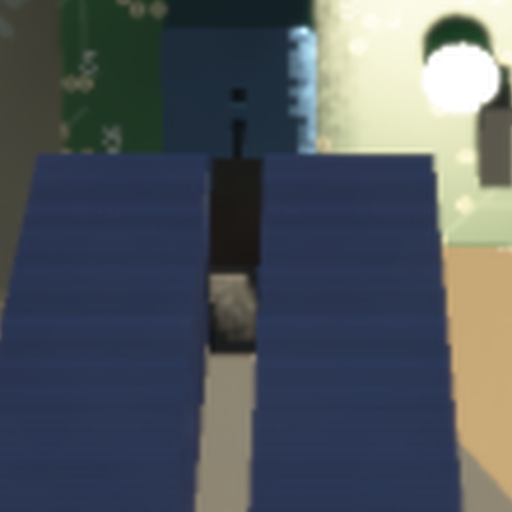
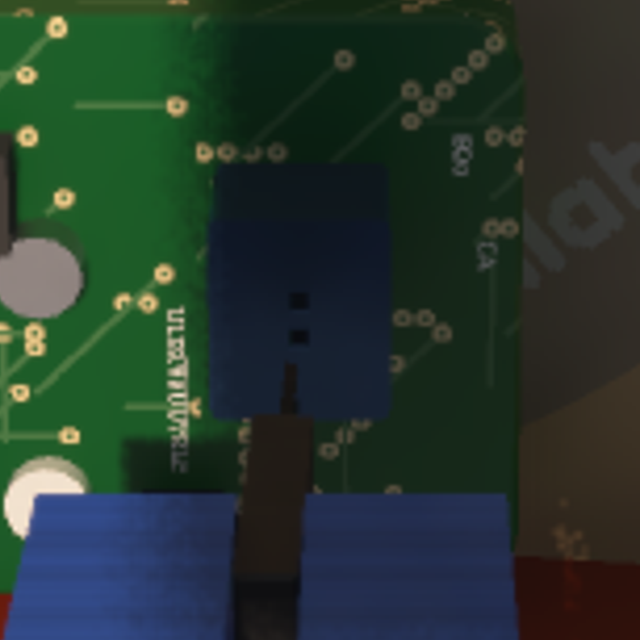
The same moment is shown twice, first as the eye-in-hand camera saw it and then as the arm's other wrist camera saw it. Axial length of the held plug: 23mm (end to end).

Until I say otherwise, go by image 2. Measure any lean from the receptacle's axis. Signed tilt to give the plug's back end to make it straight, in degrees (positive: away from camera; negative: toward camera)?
-4°
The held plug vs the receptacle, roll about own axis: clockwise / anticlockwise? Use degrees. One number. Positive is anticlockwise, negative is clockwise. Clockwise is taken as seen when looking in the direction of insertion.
0
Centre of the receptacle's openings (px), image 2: (299, 320)
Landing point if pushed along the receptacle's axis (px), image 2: (295, 334)
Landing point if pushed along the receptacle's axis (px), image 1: (241, 100)
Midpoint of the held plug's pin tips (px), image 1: (238, 147)
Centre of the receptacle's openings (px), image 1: (237, 112)
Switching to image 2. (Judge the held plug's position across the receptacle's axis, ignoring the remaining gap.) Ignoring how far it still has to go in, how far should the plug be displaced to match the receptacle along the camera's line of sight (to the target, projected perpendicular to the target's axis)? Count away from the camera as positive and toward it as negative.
-1.0 mm
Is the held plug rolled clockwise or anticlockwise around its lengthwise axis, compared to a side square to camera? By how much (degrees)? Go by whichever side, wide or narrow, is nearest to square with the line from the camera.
6° anticlockwise
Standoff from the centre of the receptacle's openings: 6.6 mm
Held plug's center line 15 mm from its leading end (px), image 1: (236, 251)
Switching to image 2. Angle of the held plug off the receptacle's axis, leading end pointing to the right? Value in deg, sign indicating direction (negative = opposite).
+2
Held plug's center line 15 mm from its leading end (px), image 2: (275, 535)
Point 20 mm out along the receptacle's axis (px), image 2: (289, 488)
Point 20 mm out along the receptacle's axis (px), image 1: (227, 264)
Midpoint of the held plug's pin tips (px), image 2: (291, 386)
